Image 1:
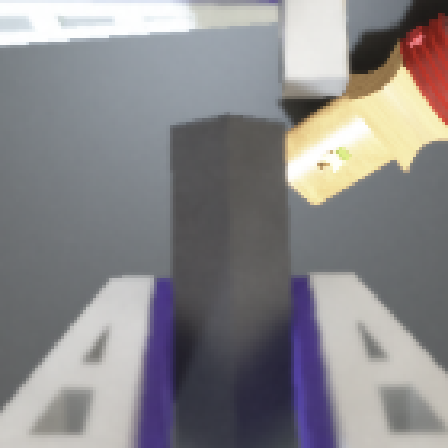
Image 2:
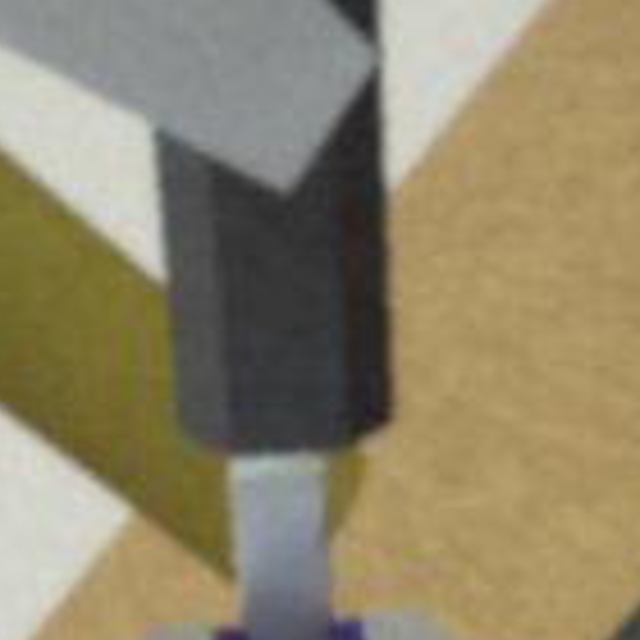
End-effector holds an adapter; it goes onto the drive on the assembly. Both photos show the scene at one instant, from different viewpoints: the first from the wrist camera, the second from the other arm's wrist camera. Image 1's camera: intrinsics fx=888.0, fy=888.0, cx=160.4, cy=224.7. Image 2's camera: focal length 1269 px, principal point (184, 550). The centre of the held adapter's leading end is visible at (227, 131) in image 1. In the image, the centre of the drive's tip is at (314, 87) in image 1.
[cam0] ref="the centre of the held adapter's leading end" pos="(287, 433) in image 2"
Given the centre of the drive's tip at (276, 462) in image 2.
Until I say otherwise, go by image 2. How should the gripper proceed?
Shift the adapter 0.8 mm left and 8.9 mm to the far side. Then guide it straight on.
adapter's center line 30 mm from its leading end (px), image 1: (235, 431)
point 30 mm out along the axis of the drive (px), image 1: (326, 388)
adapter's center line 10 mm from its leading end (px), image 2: (276, 266)
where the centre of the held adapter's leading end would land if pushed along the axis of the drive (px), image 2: (291, 497)
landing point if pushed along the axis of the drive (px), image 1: (226, 93)
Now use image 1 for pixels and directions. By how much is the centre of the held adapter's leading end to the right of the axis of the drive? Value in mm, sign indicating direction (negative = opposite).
-8.9
